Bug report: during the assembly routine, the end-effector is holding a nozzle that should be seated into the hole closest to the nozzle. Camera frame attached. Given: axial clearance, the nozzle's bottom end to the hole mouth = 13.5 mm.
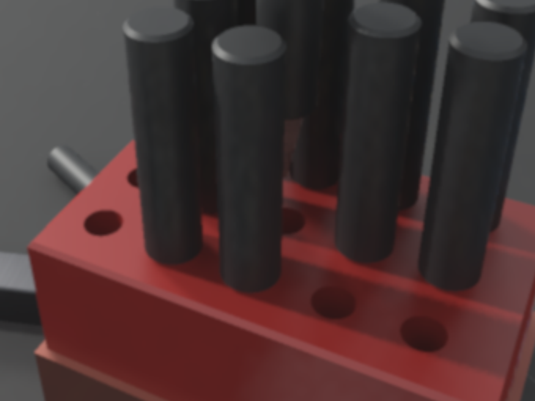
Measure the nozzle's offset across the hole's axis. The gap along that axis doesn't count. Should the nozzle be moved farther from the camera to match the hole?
No

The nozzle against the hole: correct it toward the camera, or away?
toward the camera

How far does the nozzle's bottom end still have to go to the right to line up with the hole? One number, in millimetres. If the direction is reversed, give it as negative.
0.7

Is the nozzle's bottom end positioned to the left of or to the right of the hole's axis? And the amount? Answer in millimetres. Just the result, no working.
0.7 mm left

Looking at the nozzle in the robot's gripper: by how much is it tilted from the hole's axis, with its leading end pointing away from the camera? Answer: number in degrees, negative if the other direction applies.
1

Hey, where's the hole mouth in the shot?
(285, 220)

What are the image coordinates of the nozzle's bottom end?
(283, 175)

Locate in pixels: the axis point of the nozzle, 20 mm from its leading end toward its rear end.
(286, 108)

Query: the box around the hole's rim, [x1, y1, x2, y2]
[265, 207, 305, 234]

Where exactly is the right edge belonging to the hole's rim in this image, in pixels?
(305, 221)

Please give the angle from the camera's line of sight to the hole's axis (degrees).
49

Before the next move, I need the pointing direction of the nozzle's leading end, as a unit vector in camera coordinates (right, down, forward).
[0.02, 0.83, 0.56]

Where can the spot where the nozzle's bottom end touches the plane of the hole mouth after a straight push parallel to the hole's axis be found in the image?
(282, 216)
